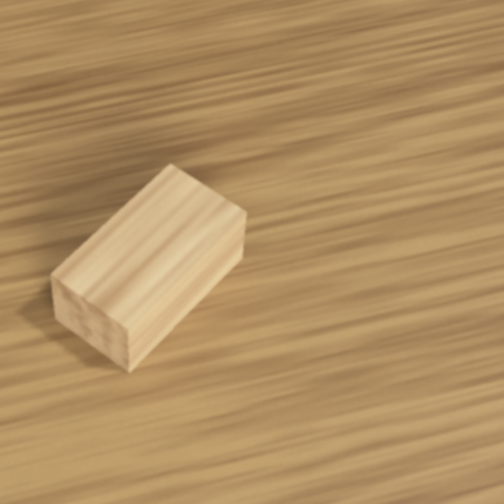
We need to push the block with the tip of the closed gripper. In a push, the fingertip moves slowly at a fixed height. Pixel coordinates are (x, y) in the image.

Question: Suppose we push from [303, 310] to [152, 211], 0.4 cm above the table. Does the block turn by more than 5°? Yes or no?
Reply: Yes
